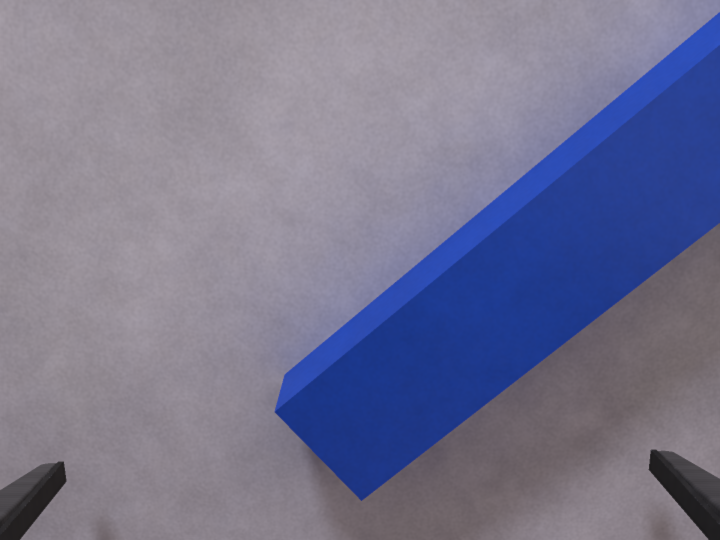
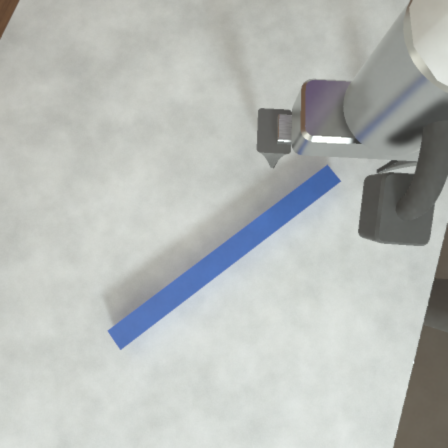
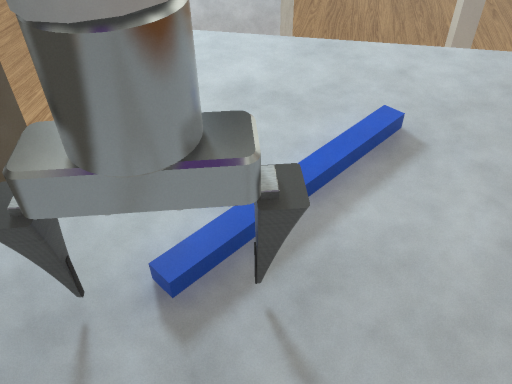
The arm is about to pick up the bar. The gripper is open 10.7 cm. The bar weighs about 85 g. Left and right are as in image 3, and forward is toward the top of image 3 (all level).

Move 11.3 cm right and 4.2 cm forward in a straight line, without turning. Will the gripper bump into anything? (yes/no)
yes
